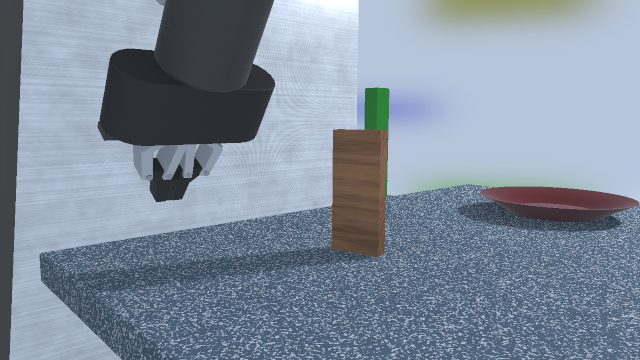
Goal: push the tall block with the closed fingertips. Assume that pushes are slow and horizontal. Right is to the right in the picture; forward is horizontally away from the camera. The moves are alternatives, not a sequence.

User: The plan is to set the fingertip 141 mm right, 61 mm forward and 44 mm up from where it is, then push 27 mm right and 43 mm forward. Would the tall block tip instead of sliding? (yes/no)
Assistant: yes

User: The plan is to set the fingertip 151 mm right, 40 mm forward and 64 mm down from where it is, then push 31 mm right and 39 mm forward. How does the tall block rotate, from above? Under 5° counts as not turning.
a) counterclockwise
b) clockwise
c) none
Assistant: a

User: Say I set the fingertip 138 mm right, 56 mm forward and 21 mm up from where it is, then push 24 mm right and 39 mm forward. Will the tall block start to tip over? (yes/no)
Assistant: yes

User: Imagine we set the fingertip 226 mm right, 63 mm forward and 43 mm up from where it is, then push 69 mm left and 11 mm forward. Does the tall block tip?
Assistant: Yes
